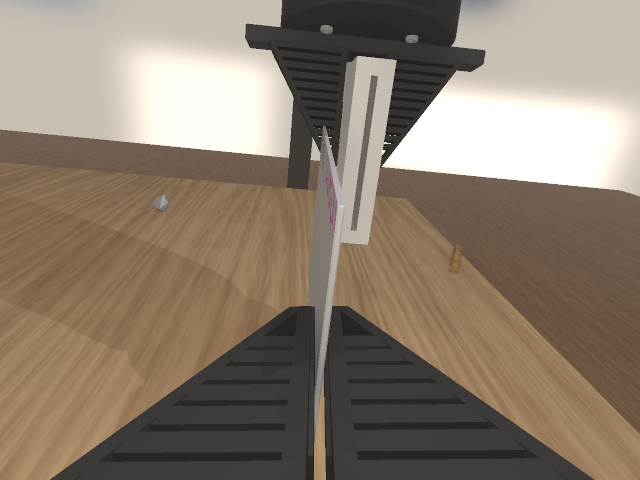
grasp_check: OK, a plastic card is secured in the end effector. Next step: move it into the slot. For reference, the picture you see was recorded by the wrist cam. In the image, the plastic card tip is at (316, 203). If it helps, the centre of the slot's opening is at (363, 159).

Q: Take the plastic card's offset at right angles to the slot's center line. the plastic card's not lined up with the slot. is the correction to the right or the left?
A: to the right
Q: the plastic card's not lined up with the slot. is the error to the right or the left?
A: to the left
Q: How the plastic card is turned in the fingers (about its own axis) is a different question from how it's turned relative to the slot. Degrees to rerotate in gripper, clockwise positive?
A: -5.7°
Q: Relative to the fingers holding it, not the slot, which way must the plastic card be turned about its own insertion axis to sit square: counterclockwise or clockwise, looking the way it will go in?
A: Counterclockwise
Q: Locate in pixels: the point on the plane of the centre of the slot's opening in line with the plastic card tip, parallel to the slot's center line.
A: (316, 199)
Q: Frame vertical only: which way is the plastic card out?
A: Toward the bottom
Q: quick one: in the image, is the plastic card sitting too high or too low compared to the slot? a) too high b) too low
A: b
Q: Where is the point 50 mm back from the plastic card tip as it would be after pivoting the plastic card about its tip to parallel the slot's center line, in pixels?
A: (318, 259)
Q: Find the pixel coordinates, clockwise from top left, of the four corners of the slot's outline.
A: (371, 75), (378, 76), (356, 230), (350, 230)
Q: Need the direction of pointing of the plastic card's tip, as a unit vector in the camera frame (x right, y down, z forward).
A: [-0.01, -0.40, 0.92]
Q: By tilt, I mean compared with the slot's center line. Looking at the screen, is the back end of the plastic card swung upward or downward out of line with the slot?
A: downward
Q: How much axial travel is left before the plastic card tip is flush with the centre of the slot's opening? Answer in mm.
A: Can't tell exactly when looking along the axis: probably 1 to 16 mm. A side view would help.
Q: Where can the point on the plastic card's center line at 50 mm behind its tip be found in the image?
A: (317, 267)
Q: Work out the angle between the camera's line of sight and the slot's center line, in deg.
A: 11.3°
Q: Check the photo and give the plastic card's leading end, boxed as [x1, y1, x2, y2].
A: [309, 130, 325, 265]
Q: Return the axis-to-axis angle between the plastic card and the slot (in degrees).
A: 2.2°
